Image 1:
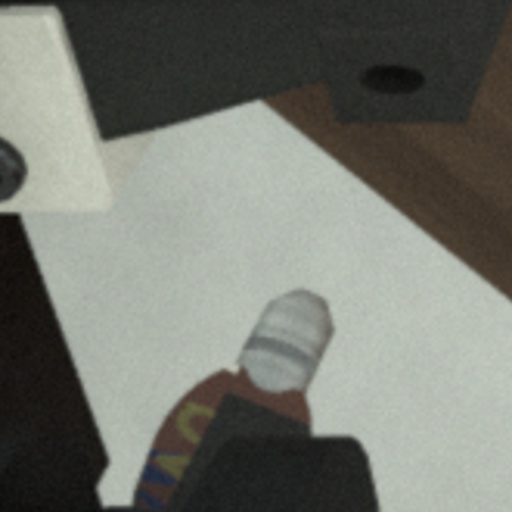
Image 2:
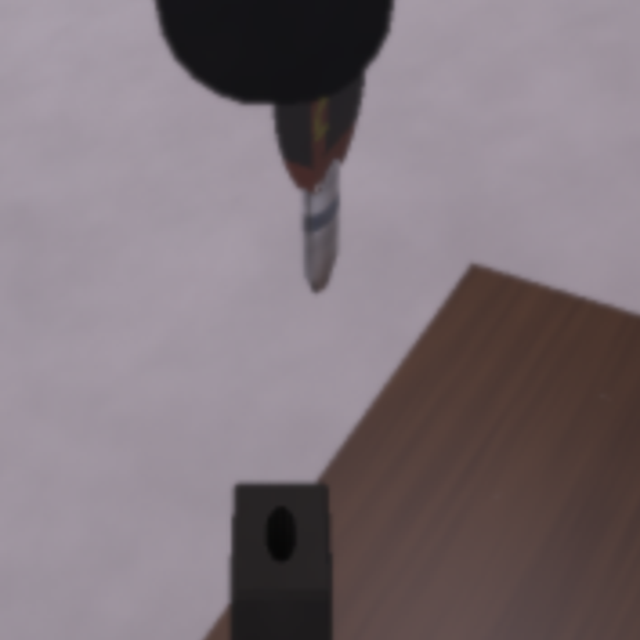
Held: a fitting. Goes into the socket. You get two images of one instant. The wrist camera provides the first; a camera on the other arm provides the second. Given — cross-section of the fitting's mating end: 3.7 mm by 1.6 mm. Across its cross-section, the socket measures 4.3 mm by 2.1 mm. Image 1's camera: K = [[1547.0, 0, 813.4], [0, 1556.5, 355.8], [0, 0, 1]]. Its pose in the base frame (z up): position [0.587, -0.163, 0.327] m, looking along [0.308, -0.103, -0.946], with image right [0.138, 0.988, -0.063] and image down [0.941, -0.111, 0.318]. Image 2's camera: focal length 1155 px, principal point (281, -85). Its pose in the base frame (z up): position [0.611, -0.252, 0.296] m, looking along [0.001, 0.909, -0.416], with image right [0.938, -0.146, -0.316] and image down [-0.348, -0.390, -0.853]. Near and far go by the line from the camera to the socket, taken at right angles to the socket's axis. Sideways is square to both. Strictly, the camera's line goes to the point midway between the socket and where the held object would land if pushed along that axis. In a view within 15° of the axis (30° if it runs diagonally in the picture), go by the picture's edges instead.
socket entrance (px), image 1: (392, 79)
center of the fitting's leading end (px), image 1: (311, 297)
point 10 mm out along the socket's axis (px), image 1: (353, 158)
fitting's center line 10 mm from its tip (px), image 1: (253, 413)
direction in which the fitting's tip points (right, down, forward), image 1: [0.02, -0.59, 0.80]
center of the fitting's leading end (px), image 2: (320, 284)
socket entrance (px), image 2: (281, 533)
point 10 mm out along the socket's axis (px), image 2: (281, 420)
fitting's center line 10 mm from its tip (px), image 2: (321, 142)
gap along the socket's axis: 21 mm
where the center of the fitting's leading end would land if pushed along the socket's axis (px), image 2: (316, 535)
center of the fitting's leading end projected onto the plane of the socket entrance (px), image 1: (396, 112)

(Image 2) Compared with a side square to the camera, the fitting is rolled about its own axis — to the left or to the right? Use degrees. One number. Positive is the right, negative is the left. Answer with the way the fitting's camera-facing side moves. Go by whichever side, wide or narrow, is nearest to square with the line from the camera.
-27

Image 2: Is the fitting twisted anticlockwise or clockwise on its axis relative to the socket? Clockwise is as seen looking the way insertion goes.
clockwise
